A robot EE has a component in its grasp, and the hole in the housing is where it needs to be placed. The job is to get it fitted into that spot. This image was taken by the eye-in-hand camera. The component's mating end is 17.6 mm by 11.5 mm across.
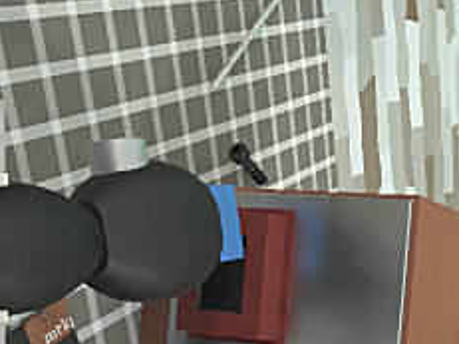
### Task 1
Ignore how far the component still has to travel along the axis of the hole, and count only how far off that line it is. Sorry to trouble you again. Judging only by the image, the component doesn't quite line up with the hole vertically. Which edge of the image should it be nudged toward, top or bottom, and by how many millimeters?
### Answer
Bottom, 12 mm
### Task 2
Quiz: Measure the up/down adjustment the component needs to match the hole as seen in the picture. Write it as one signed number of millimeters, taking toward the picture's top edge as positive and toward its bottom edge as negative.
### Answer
-12 mm
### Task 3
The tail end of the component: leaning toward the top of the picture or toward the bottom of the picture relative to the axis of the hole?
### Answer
down
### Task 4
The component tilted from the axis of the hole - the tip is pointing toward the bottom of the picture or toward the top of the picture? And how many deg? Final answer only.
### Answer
10.4° up
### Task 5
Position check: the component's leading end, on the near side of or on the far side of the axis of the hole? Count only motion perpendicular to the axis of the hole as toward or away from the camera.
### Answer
near side
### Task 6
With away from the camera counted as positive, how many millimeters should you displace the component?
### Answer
1 mm
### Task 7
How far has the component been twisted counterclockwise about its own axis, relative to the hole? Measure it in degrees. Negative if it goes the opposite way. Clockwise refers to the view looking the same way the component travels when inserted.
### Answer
8.9
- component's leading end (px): (219, 223)
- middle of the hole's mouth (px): (221, 273)
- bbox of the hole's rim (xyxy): [197, 235, 244, 311]
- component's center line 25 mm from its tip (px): (156, 231)
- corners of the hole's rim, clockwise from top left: (203, 235), (244, 238), (238, 311), (197, 307)
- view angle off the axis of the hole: 32.7°
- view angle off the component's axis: 33.7°
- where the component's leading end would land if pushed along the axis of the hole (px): (233, 226)
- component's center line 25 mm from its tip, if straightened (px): (157, 210)
